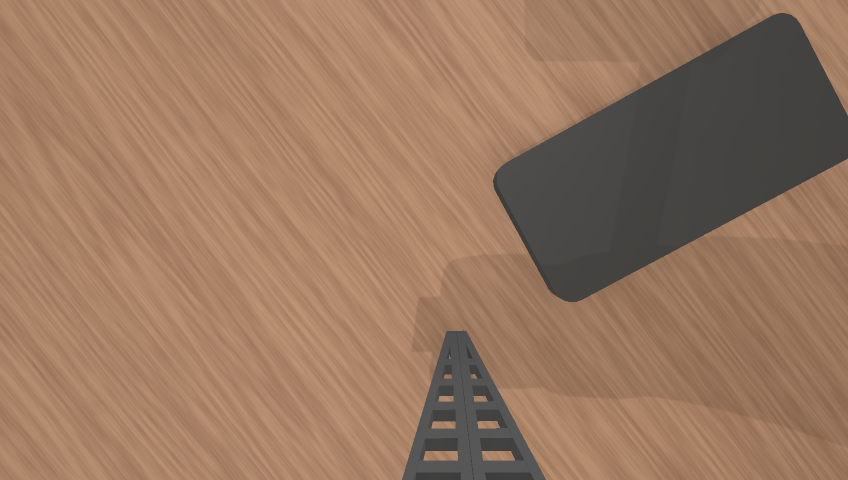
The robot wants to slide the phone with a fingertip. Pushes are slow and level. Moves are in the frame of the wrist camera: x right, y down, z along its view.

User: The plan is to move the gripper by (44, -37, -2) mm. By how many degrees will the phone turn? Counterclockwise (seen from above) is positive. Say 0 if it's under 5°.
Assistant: 0
